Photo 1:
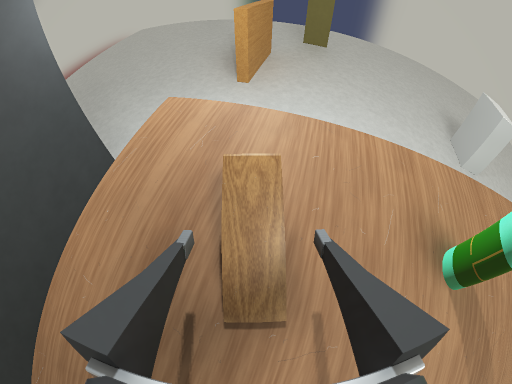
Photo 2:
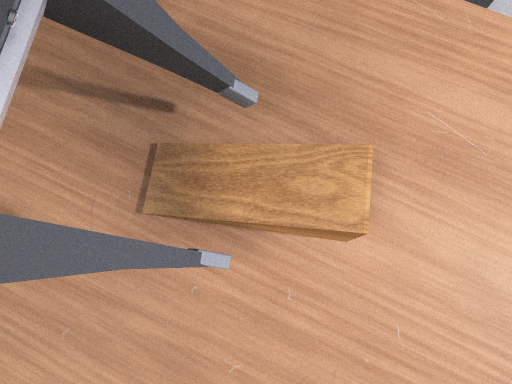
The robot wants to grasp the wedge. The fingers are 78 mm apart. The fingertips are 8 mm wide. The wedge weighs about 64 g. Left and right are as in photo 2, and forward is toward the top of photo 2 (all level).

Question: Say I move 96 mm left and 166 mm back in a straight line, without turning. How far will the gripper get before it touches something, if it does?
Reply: About 154 mm
